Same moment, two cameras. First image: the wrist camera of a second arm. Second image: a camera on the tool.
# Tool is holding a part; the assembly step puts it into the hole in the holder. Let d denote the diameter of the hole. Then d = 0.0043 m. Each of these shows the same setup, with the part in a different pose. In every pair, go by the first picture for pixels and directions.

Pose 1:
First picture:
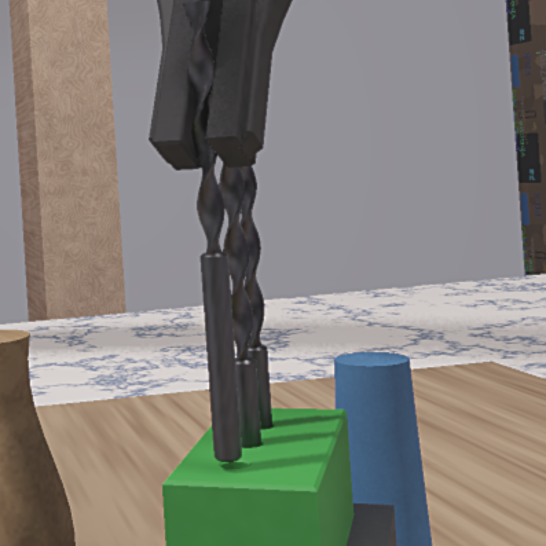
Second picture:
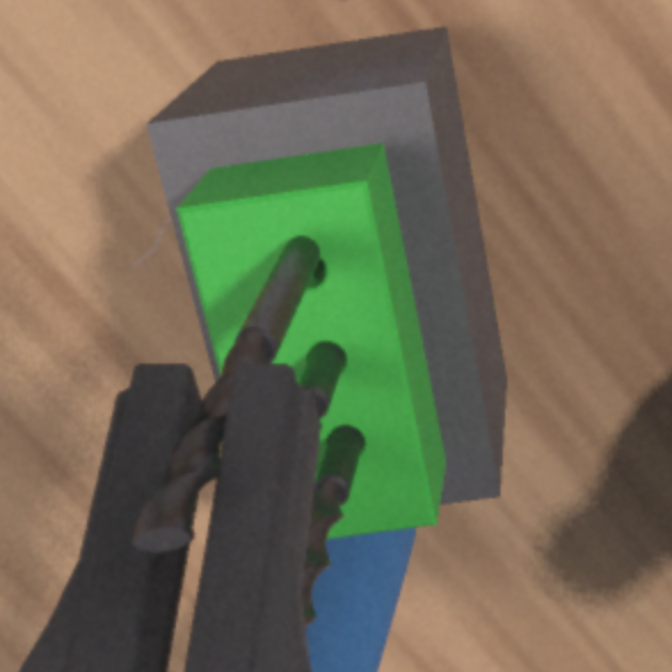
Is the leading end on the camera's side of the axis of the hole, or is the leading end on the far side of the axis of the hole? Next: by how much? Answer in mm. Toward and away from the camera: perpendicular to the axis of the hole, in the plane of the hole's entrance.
2.6 mm to the camera's side
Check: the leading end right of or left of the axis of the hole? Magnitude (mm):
1.0 mm left
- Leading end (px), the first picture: [228, 459]
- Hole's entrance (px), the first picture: [235, 464]
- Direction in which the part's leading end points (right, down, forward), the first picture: [0.07, 1.00, -0.02]

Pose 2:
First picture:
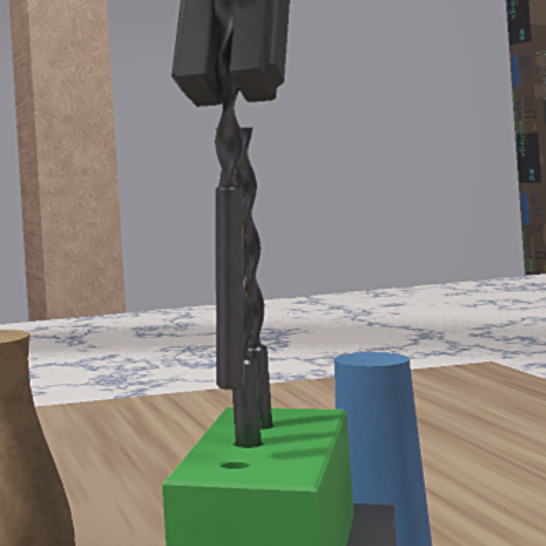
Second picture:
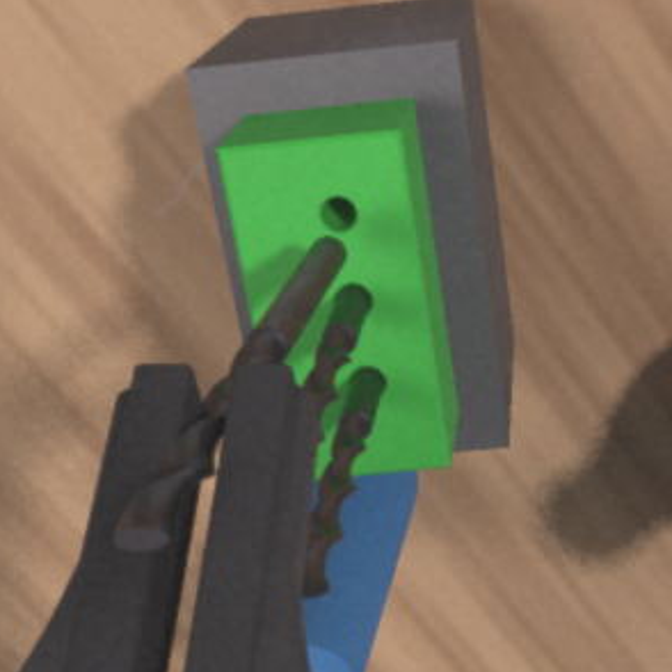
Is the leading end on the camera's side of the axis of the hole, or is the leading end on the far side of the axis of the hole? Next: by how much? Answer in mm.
1.2 mm to the far side
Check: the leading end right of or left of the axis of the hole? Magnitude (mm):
0.0 mm
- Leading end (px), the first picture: [229, 387]
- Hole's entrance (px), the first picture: [235, 464]
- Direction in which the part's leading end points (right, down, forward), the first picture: [0.01, 1.00, 0.01]

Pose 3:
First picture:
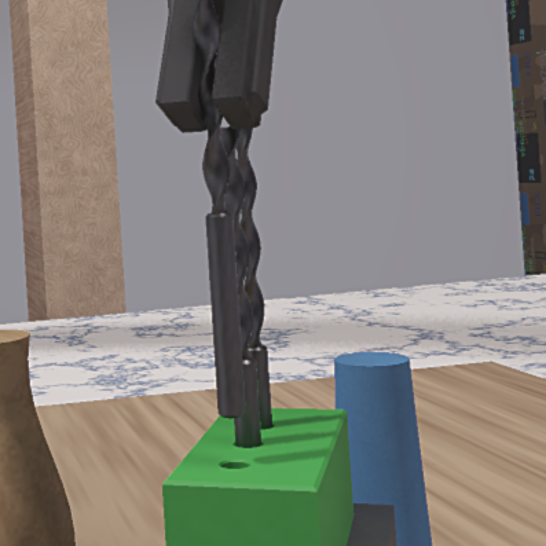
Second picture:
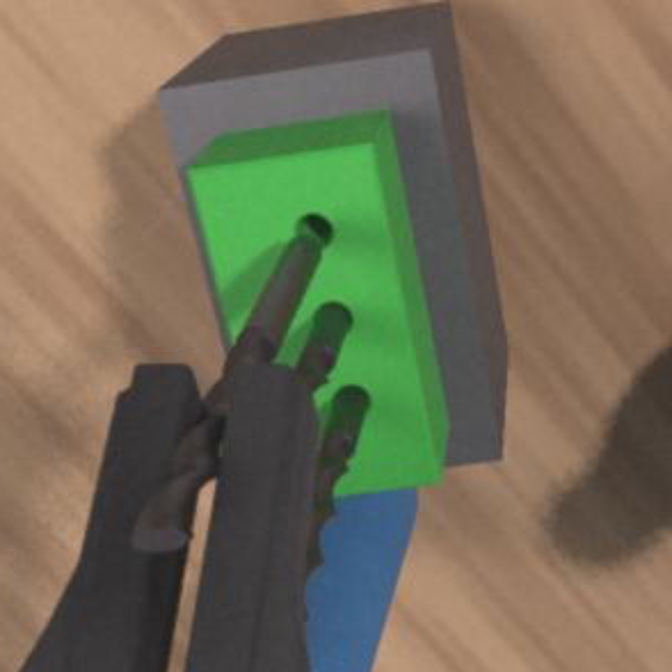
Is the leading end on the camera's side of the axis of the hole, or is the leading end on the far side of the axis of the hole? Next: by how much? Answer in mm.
0.0 mm
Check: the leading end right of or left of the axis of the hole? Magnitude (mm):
0.0 mm
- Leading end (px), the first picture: [232, 415]
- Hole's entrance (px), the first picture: [235, 464]
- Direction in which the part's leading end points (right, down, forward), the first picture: [0.06, 1.00, -0.02]

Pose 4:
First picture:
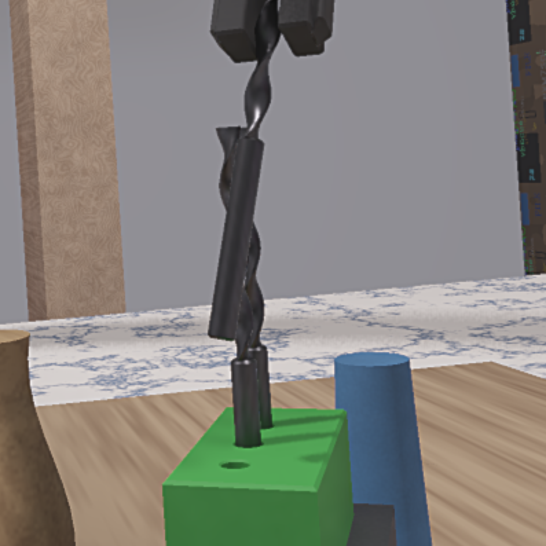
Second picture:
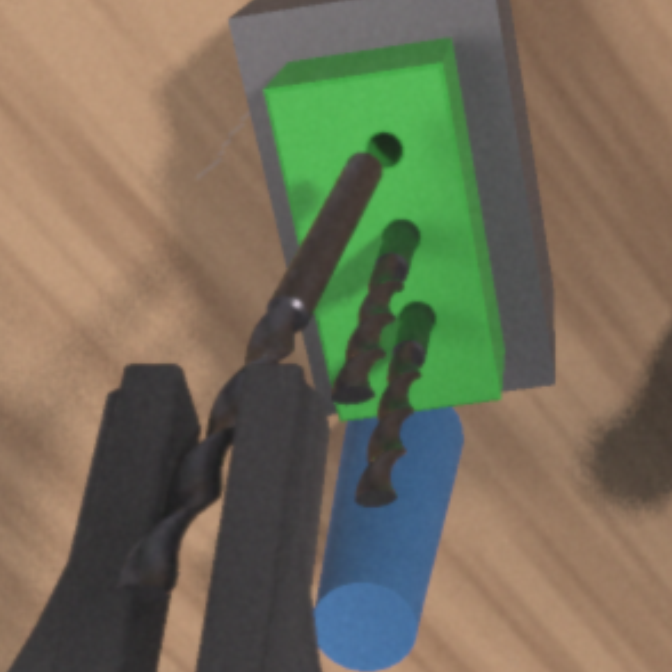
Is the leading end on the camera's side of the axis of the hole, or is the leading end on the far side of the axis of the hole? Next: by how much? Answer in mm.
2.6 mm to the camera's side
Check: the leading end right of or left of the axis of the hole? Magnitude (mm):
0.9 mm left
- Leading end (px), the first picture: [220, 339]
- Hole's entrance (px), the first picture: [235, 464]
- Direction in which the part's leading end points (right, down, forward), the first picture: [-0.17, 0.97, -0.14]

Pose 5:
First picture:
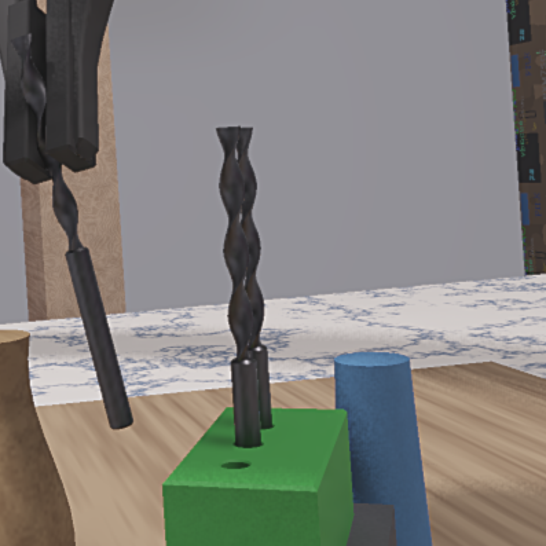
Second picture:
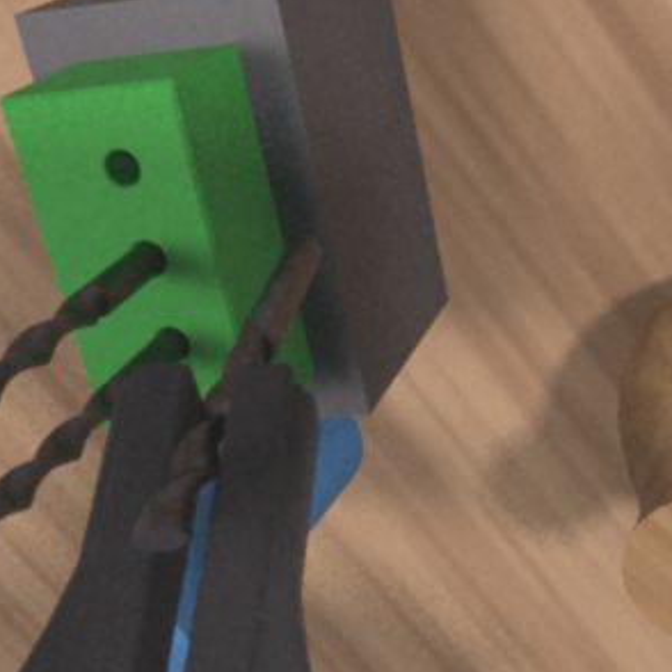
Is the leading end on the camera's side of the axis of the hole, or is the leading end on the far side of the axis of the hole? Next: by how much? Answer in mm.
15.8 mm to the far side
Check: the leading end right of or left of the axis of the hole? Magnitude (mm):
17.1 mm left
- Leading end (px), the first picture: [122, 426]
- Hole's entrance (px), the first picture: [235, 464]
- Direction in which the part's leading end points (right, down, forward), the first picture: [0.25, 0.96, -0.07]

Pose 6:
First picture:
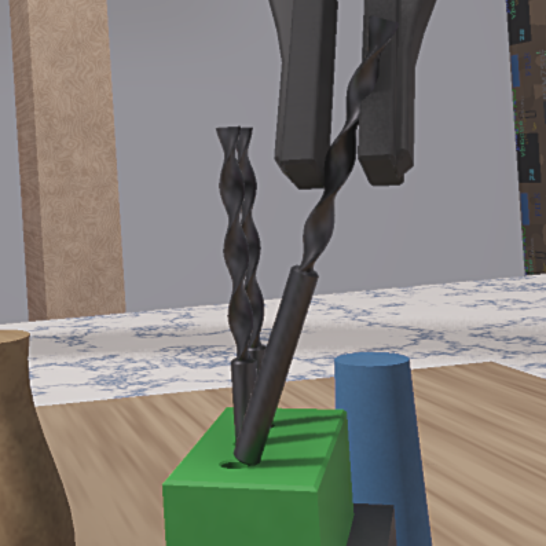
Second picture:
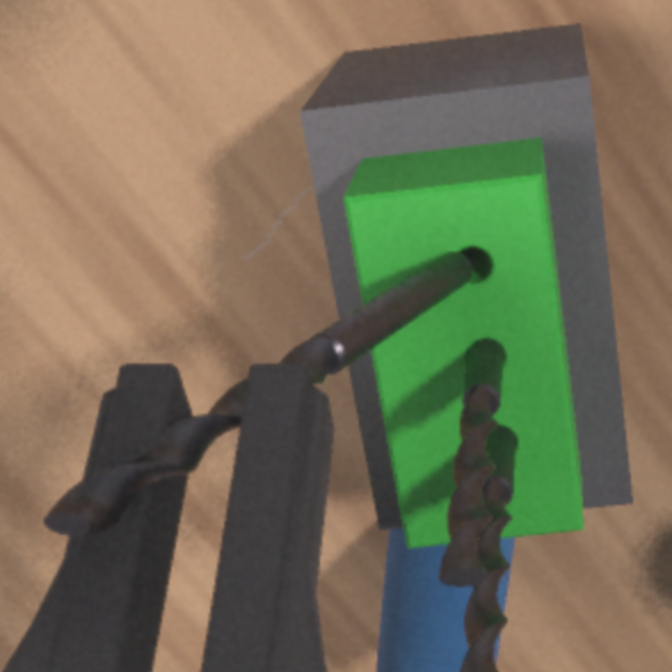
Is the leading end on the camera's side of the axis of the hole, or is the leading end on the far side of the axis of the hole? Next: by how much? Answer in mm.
0.6 mm to the camera's side
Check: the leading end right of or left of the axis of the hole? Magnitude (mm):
1.6 mm right
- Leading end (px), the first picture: [245, 459]
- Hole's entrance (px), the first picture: [235, 464]
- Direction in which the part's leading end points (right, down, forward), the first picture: [-0.26, 0.95, 0.16]
